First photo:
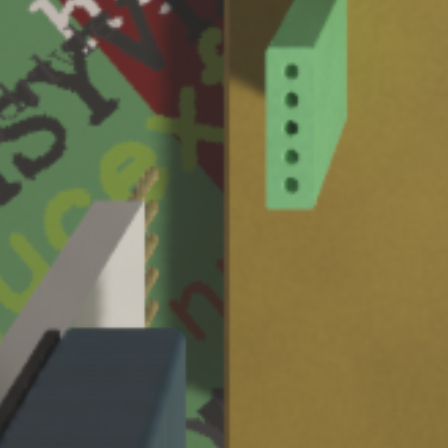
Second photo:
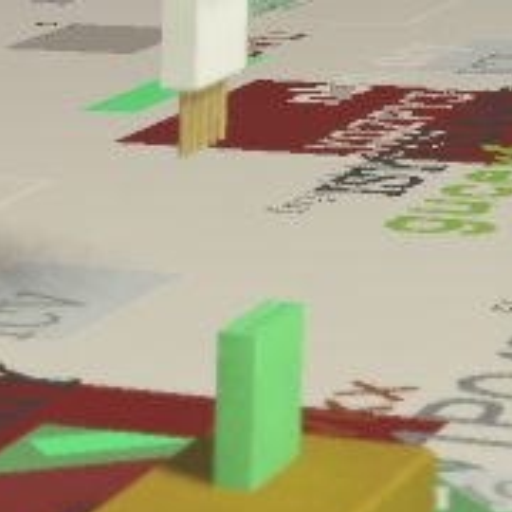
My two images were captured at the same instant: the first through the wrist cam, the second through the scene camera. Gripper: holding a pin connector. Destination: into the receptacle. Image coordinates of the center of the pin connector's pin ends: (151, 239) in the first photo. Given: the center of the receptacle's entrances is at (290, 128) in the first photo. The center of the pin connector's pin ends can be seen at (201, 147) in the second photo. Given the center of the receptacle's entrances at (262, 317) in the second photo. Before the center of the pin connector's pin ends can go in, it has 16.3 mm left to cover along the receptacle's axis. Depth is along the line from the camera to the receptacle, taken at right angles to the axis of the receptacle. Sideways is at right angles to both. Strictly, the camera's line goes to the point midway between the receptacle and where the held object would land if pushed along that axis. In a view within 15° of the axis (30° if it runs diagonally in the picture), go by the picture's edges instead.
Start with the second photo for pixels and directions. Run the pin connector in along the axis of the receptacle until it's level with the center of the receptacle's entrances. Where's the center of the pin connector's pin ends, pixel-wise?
(197, 311)
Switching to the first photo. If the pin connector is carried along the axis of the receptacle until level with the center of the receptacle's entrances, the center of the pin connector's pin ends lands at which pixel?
(214, 128)
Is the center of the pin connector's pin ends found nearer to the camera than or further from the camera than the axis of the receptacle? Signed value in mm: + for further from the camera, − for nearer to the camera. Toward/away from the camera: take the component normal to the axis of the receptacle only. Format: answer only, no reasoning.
3
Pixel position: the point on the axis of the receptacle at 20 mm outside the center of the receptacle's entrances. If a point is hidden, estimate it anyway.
(227, 270)
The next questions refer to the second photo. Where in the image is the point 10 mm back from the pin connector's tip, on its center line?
(204, 43)
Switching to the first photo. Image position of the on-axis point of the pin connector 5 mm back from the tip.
(128, 281)
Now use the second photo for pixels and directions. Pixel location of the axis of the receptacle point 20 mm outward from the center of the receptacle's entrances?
(269, 112)
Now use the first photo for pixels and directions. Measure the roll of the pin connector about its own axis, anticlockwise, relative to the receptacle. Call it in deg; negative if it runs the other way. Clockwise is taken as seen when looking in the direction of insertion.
0
